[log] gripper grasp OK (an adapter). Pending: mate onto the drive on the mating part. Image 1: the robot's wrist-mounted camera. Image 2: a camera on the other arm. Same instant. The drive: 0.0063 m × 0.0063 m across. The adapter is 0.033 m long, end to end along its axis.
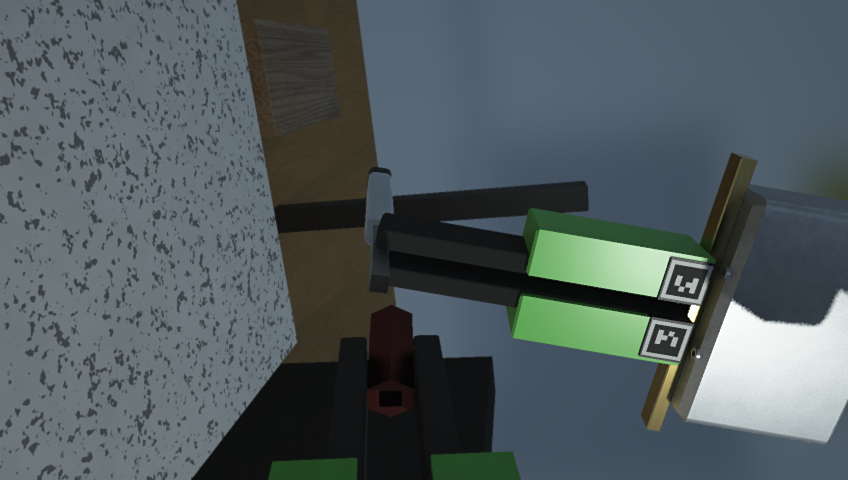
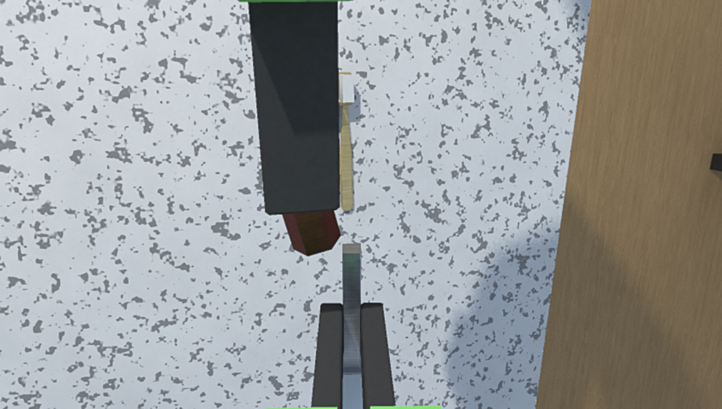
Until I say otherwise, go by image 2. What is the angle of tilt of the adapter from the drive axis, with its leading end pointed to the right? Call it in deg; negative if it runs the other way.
13

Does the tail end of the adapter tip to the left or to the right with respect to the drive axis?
Left

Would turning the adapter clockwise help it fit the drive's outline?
Yes.

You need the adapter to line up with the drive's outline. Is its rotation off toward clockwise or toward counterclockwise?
It's off toward counterclockwise.

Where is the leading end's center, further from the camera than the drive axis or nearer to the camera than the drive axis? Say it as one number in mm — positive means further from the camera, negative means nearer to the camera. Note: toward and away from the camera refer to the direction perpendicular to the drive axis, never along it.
-5.4

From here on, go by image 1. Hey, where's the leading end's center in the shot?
(391, 322)

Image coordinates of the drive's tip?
(379, 284)

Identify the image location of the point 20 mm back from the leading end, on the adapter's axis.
(391, 365)

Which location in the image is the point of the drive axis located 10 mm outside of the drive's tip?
(379, 297)

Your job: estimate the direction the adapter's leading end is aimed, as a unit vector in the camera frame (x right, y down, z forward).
[-0.03, -0.56, 0.83]

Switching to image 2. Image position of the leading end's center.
(317, 243)

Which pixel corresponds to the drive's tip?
(351, 248)

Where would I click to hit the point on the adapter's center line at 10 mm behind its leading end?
(309, 216)

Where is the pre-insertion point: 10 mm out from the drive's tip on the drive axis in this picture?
(351, 221)

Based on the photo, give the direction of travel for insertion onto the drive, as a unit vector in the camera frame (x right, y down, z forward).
[-0.01, 0.90, 0.44]

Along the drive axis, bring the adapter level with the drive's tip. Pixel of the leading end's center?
(318, 257)

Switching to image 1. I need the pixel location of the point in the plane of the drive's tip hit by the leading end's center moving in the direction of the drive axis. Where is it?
(391, 314)
